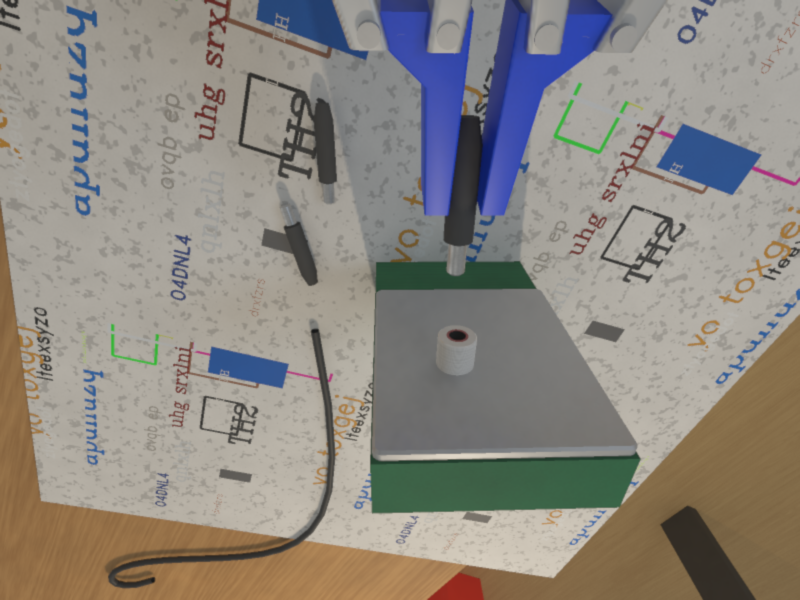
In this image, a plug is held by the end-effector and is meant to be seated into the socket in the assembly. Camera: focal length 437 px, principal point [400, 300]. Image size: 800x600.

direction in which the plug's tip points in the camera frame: [-0.01, 0.86, 0.51]
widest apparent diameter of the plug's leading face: 12 px
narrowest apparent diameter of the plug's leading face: 6 px
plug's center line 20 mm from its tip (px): [460, 210]
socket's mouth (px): [457, 335]
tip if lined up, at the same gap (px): [463, 268]
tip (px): [455, 273]
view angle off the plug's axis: 63°
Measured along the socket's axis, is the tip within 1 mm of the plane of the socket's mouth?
no
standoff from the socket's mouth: 25.7 mm
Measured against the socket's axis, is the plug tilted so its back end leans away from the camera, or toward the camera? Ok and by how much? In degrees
0°
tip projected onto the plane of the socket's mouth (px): [449, 340]
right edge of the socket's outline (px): [466, 336]
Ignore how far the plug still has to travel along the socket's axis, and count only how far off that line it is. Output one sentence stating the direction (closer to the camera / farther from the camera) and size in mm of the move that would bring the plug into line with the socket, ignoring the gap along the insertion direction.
Move it 3.4 mm farther from the camera.
